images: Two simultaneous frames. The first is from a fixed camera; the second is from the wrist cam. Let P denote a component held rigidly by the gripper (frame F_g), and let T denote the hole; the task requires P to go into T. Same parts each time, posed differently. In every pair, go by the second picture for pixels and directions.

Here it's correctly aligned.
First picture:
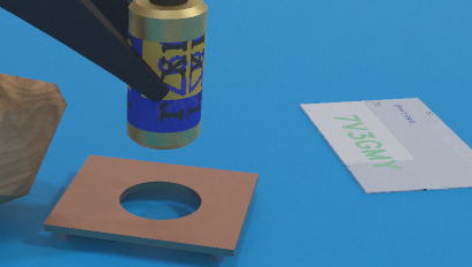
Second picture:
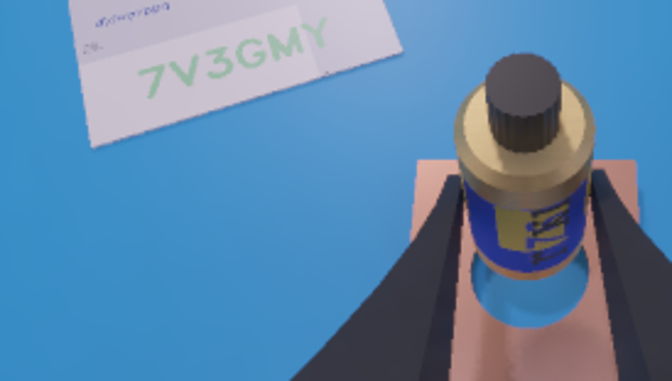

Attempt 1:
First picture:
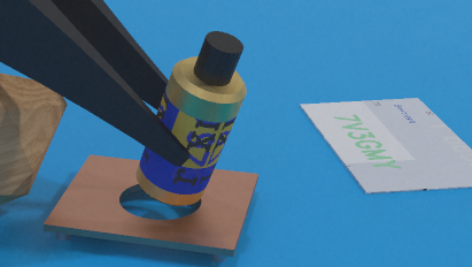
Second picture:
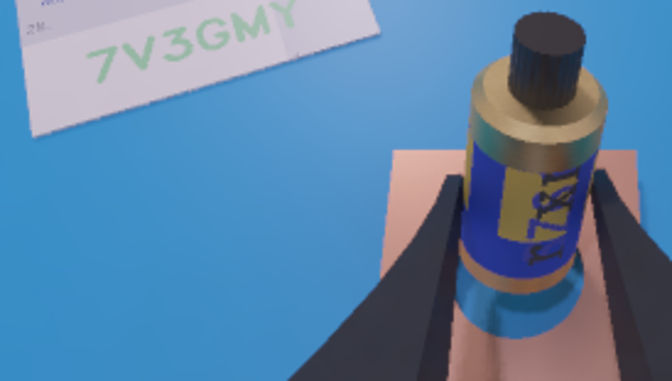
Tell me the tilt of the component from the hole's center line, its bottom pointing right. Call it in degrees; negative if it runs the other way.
-8.2
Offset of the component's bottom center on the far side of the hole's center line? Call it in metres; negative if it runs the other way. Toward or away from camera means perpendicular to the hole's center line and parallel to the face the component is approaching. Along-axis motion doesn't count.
+0.003
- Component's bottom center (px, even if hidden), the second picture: (516, 251)
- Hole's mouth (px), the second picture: (517, 272)
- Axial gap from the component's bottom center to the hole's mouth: 0.006 m

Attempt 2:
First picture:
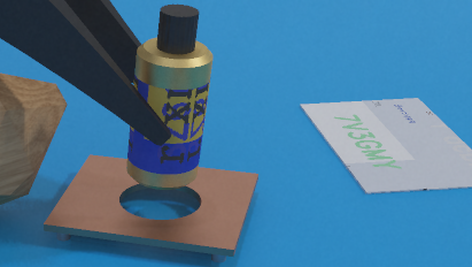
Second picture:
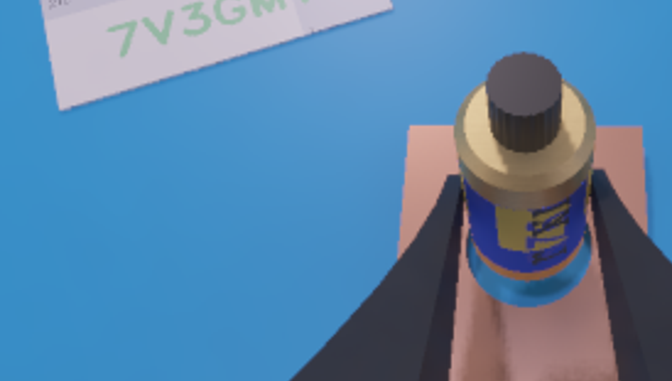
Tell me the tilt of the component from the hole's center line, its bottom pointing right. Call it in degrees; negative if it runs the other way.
-0.3
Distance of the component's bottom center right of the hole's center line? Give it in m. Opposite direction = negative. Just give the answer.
0.000
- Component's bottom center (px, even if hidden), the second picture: (528, 230)
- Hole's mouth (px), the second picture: (529, 244)
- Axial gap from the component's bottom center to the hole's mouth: 0.009 m

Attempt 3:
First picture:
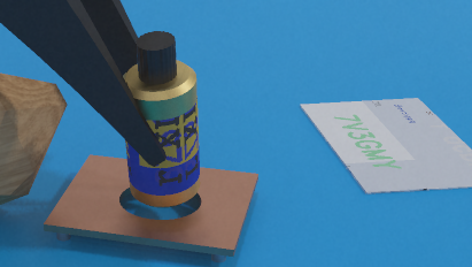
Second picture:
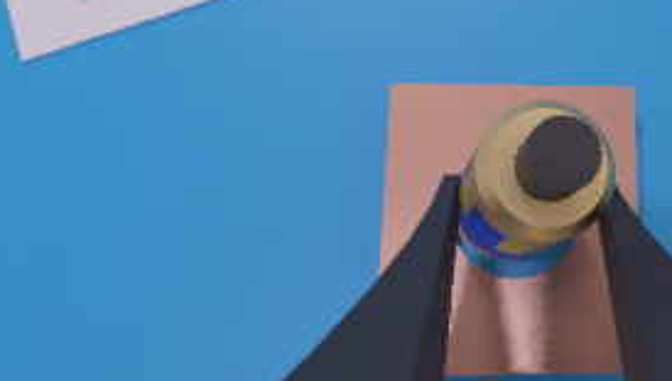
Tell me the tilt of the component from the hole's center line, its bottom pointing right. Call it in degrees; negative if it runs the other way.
-10.8
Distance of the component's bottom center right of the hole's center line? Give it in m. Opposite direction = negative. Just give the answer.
-0.002
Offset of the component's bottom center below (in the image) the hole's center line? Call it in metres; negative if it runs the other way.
-0.001
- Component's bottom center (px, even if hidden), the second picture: (507, 205)
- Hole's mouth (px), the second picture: (516, 213)
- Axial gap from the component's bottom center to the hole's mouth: 0.003 m
